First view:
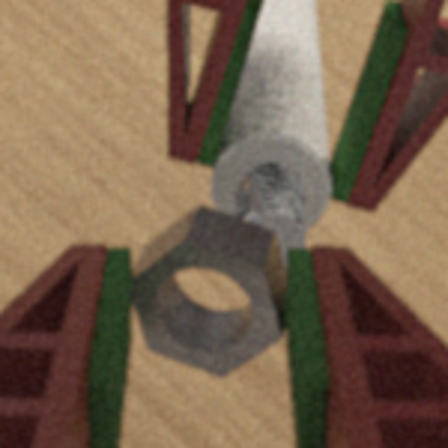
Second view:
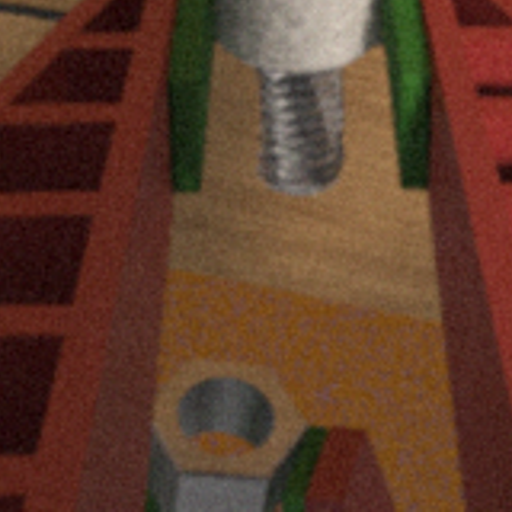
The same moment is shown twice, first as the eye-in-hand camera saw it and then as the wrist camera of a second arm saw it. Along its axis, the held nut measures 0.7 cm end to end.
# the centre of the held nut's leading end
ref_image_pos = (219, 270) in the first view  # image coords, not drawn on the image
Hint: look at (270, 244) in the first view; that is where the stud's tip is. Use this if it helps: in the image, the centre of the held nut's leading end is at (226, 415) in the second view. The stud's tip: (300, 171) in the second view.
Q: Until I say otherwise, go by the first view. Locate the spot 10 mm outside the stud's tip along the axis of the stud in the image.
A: (270, 290)
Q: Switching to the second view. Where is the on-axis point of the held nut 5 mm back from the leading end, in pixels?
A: (219, 456)
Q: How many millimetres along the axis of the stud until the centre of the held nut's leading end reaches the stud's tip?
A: 20.5 mm
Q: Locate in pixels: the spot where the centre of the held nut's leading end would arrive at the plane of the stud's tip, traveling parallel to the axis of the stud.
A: (220, 215)
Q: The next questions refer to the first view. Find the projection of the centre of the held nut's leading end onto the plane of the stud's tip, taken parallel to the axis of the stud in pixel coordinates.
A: (225, 177)
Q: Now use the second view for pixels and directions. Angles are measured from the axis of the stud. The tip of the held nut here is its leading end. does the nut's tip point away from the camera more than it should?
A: no
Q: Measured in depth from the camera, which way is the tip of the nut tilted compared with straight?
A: Toward the camera
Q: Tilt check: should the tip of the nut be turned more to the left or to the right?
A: left
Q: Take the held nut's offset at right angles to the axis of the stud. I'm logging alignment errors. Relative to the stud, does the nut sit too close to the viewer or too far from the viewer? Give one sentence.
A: It sits too close to the viewer.
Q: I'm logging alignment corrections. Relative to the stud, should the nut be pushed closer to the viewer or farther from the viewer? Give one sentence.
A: It should be pushed farther from the viewer.
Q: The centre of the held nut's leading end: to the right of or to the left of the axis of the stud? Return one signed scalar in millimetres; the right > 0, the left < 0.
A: -7.0
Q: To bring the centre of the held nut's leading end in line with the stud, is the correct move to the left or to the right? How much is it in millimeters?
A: 7.0 mm right
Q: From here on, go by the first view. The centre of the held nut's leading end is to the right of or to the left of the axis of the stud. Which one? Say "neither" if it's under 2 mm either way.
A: left
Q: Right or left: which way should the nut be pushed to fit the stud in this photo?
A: It should be pushed to the right.
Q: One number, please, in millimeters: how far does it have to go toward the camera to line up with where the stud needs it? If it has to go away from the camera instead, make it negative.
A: -7.9 mm
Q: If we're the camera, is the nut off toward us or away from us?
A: toward us
